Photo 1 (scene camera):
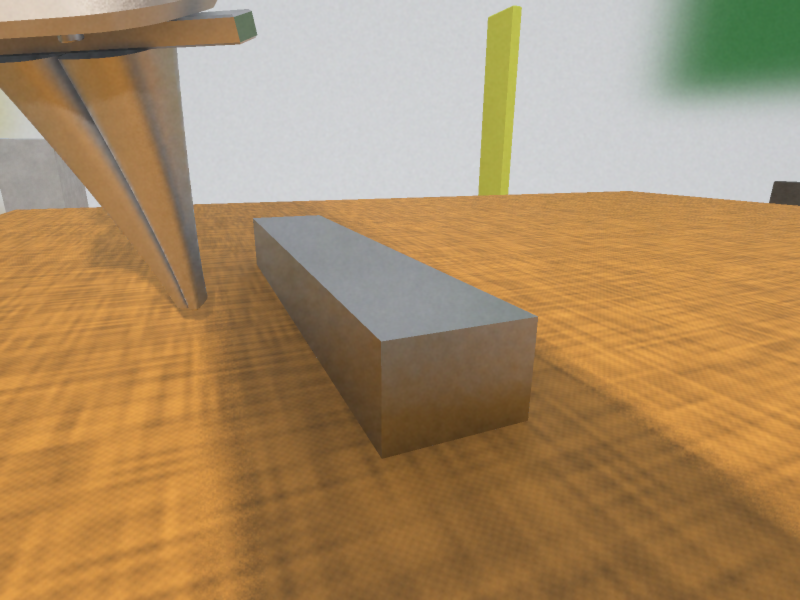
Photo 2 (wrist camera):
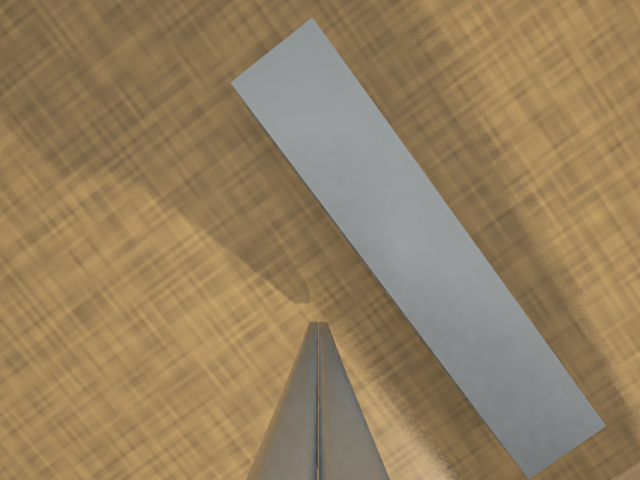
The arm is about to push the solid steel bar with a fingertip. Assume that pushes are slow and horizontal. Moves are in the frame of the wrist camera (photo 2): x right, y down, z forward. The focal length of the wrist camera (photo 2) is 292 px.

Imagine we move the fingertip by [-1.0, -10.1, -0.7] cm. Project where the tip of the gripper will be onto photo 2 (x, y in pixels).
[296, 103]

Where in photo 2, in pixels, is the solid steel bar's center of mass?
[415, 257]

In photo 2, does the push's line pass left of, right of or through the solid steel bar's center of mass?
Left of it

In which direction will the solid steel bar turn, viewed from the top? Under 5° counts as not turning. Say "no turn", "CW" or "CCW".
CW
